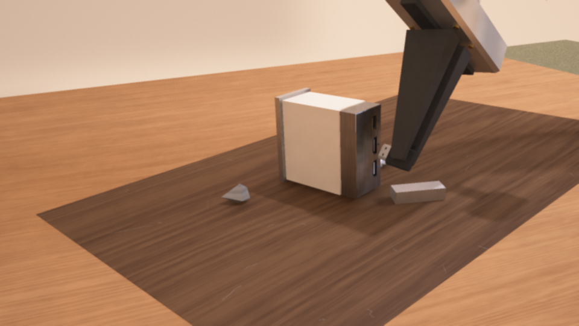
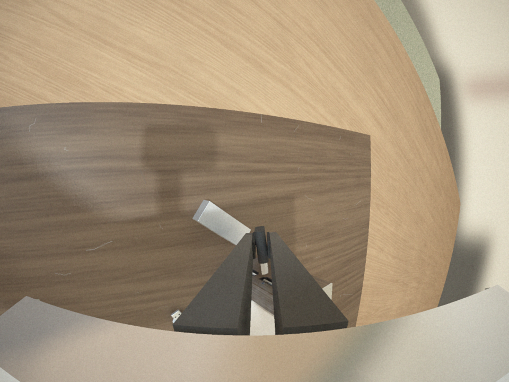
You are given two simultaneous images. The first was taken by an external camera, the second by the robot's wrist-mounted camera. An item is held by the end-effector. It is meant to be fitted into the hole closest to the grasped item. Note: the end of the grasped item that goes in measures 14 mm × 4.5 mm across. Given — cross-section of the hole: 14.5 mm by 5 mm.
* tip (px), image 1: (381, 150)
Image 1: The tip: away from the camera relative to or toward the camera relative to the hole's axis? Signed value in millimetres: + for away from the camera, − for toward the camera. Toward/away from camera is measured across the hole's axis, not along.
1.3
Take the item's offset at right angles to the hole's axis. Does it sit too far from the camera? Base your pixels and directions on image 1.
Yes.
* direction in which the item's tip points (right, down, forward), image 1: [-0.74, -0.30, 0.60]
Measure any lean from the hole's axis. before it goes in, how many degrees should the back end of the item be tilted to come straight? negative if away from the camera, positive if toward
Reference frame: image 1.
+2°
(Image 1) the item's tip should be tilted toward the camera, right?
no
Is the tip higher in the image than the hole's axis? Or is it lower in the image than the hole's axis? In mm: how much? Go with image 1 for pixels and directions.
lower, 3.3 mm
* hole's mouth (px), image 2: (268, 280)
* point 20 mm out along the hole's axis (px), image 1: (393, 149)
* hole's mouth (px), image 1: (374, 145)
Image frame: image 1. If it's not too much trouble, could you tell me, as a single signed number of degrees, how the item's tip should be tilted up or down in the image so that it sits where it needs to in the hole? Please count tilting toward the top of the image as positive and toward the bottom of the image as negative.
-5°
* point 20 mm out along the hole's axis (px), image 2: (267, 256)
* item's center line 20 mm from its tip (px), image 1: (400, 157)
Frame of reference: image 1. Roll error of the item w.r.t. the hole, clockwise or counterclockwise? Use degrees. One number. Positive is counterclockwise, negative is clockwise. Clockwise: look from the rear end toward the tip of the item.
-37
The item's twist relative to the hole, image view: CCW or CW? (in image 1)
CW
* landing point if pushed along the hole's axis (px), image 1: (374, 149)
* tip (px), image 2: (265, 270)
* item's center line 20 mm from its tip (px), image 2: (261, 244)
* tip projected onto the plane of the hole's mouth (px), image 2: (265, 279)
